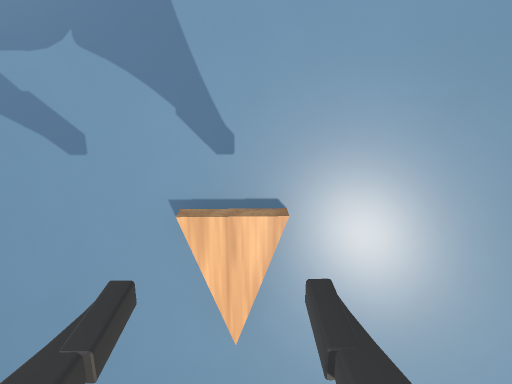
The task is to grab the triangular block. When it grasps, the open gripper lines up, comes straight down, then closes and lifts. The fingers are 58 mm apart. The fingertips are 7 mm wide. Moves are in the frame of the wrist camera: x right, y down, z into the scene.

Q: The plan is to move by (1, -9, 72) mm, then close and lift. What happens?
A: It's held firmly, and lifts cleanly.

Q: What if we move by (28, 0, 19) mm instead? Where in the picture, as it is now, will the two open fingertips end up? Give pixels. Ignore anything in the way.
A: (222, 279) and (368, 278)

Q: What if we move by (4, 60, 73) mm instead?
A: (188, 364) and (294, 363)

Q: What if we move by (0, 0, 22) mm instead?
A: (154, 277) and (297, 276)

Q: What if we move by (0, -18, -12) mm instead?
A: (123, 245) and (310, 243)

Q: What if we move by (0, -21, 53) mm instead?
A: (172, 219) and (290, 218)

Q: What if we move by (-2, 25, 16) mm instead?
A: (144, 346) and (294, 344)

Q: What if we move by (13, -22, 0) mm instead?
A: (173, 228) and (342, 227)
